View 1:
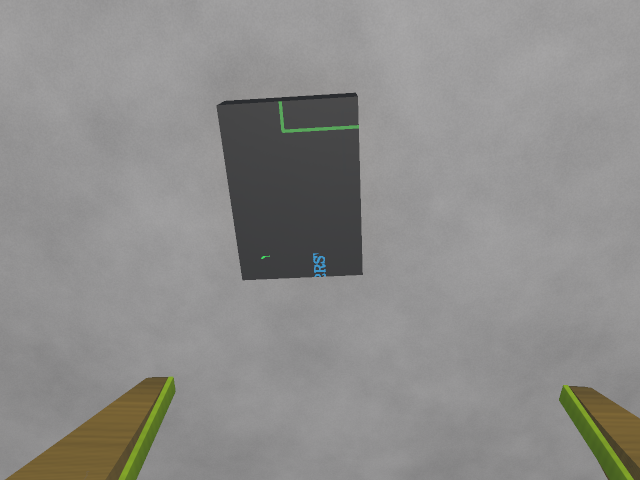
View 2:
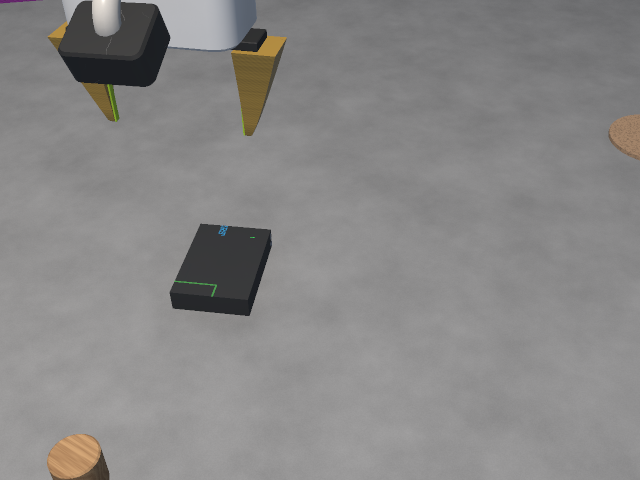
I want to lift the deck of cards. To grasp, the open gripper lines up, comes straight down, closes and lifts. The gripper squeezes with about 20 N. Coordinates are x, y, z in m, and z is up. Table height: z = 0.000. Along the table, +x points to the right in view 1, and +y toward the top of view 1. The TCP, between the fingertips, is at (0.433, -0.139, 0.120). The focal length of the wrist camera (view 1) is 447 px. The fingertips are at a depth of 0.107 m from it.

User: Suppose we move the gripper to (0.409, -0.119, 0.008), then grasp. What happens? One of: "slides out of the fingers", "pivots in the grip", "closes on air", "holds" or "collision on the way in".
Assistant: holds
